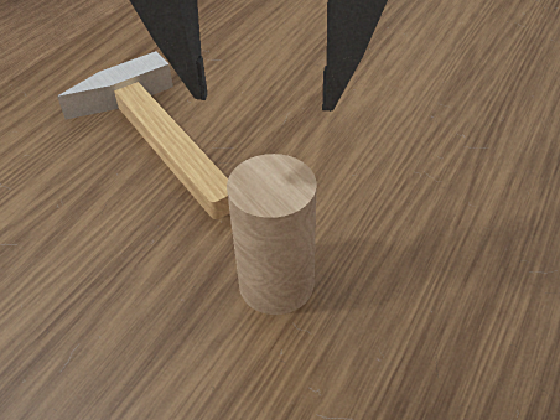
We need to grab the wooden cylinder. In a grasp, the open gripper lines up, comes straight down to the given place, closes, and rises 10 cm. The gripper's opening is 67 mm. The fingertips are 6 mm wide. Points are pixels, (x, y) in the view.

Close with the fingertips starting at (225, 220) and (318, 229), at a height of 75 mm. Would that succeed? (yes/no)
yes
